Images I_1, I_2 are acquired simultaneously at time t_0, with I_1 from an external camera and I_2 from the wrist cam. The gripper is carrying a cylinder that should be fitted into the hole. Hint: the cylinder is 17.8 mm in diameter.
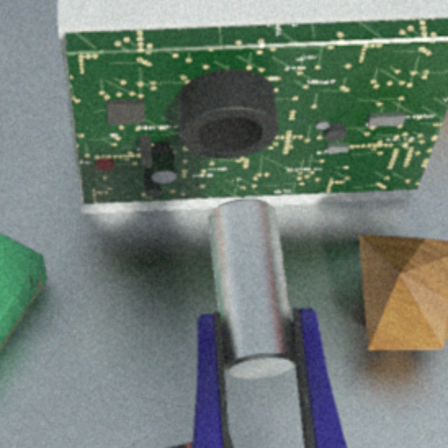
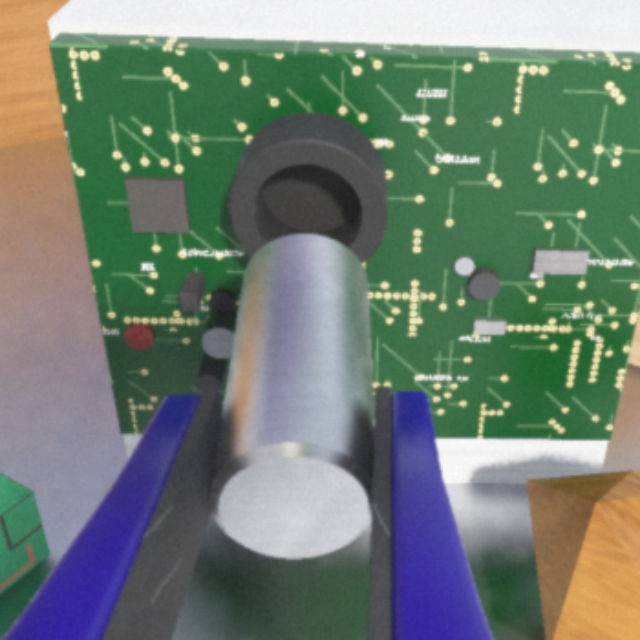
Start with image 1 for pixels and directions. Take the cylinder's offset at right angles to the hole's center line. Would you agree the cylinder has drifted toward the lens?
Yes

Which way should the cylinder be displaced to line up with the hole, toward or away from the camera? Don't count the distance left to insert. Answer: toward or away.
away

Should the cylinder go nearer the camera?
No

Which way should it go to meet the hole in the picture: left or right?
Left

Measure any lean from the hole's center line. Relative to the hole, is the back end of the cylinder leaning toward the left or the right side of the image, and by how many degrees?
Toward the right side, 2 degrees

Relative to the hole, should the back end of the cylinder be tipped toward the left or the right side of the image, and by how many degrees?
Toward the left side, 2 degrees

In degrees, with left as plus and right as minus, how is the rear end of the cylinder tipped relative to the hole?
-2°

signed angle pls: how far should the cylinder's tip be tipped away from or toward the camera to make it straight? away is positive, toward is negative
+3°
